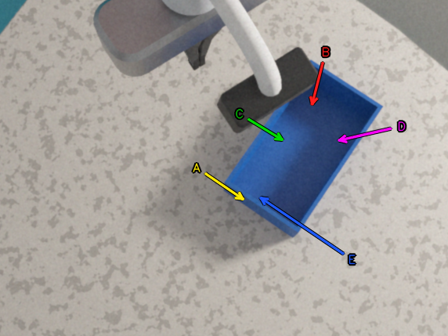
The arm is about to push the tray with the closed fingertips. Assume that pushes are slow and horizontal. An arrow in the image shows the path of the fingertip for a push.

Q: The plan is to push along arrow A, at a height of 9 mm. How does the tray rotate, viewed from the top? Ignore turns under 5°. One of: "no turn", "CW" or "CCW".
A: CCW
